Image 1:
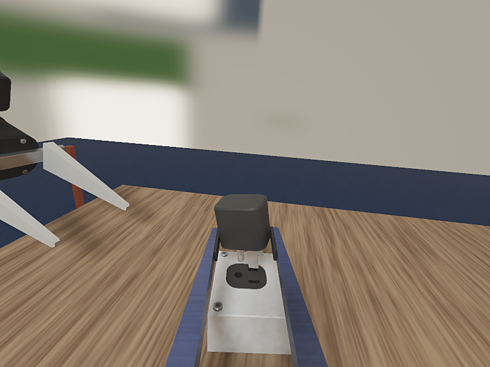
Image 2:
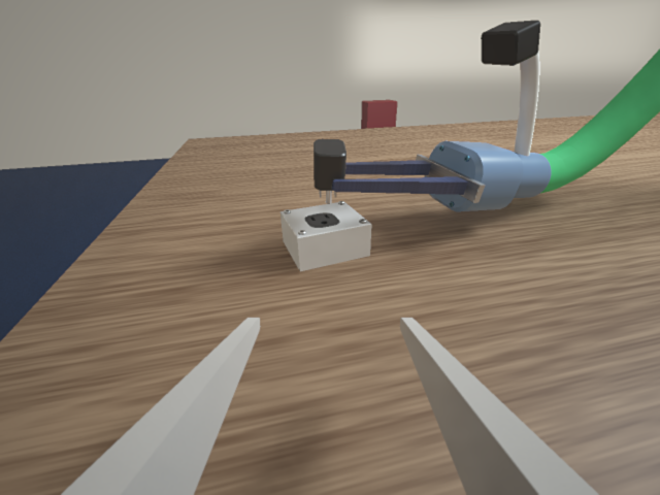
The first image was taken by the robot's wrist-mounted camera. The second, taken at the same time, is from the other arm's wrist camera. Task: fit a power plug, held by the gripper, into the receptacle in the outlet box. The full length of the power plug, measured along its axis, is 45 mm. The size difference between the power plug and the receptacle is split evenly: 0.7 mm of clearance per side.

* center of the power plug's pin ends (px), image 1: (249, 261)
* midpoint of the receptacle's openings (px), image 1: (246, 275)
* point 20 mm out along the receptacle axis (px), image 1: (248, 252)
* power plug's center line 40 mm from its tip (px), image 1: (241, 208)
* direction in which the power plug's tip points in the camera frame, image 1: [0.13, 0.94, 0.31]
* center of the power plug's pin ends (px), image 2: (328, 199)
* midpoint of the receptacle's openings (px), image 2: (321, 219)
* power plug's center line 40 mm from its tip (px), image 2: (329, 153)
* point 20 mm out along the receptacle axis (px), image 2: (321, 197)
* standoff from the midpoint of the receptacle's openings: 17 mm
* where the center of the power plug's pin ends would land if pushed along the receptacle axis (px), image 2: (328, 218)
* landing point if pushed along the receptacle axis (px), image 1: (247, 281)

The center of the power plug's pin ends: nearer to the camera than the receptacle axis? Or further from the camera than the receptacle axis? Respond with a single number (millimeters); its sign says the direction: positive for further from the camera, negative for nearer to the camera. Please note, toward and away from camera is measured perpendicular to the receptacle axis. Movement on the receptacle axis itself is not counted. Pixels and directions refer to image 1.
-6

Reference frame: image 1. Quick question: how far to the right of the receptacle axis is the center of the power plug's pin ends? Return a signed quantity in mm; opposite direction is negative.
1

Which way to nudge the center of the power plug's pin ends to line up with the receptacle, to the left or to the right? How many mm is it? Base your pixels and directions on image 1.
left, 1 mm

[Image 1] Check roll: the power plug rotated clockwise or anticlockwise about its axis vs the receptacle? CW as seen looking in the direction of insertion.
clockwise

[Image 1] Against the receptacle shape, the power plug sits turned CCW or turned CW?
CW

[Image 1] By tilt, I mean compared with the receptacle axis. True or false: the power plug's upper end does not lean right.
true
